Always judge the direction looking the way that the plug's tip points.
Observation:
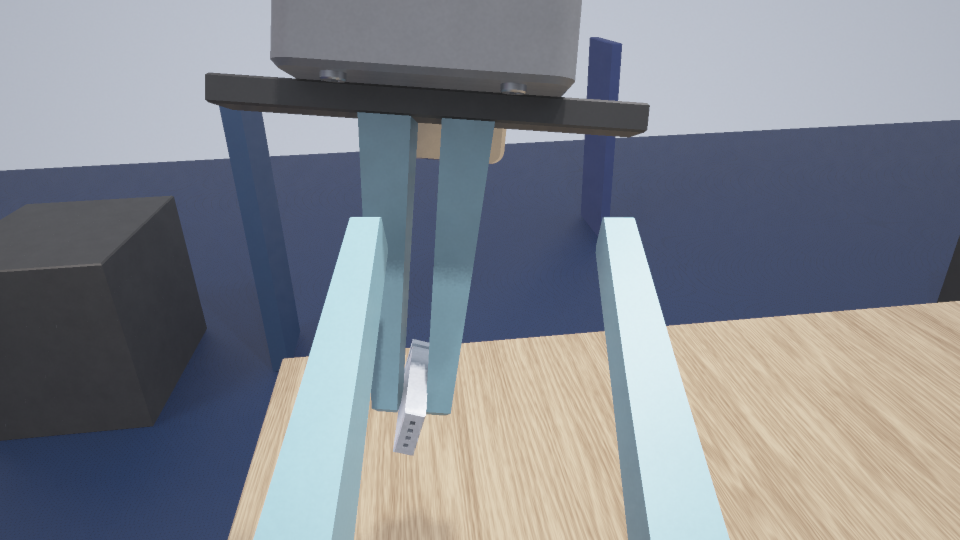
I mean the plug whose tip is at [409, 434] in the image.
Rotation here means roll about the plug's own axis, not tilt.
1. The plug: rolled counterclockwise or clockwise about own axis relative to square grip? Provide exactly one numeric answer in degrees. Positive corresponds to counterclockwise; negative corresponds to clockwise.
13
